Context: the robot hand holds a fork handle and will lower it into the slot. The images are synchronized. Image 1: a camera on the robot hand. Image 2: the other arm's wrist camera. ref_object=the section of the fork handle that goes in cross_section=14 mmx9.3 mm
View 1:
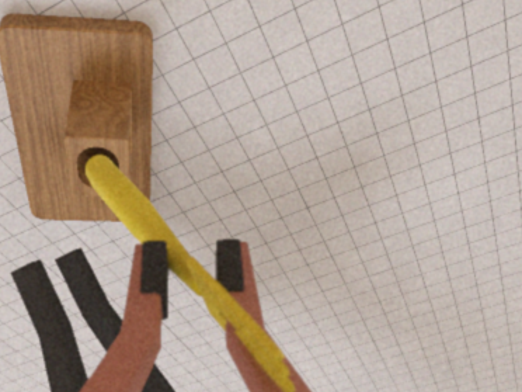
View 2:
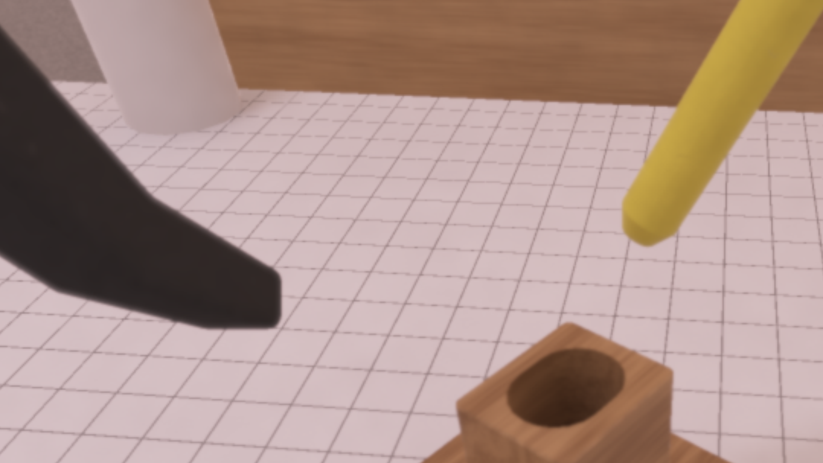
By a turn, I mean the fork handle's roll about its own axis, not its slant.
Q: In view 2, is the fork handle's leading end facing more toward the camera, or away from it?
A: Away

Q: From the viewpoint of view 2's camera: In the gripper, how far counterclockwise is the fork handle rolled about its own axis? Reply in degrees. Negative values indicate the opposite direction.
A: 19
